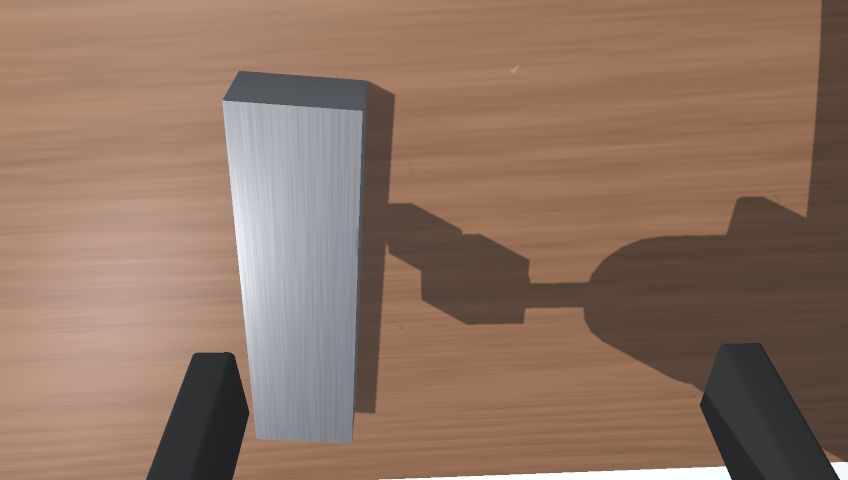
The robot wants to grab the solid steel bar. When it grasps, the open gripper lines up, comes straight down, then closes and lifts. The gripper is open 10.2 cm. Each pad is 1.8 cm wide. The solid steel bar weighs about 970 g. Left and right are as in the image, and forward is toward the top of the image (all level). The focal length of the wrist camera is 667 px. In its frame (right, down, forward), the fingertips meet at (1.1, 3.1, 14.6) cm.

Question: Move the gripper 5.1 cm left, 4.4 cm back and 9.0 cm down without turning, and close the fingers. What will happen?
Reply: It's held firmly, and lifts cleanly.

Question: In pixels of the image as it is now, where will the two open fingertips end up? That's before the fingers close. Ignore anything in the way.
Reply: (174, 278) and (452, 273)

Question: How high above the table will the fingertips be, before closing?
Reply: 0.4 cm

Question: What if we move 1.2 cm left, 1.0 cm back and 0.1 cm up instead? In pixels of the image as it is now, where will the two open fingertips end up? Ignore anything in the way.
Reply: (197, 414) and (647, 407)

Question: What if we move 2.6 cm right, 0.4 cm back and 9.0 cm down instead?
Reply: (380, 184) and (687, 178)

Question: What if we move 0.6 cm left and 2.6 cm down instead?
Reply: (239, 303) and (645, 296)

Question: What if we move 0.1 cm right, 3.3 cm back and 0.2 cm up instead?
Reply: (265, 479) and (679, 472)

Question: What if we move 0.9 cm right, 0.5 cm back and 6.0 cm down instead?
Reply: (318, 240) and (662, 233)

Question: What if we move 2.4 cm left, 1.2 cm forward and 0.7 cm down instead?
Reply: (132, 321) and (602, 313)
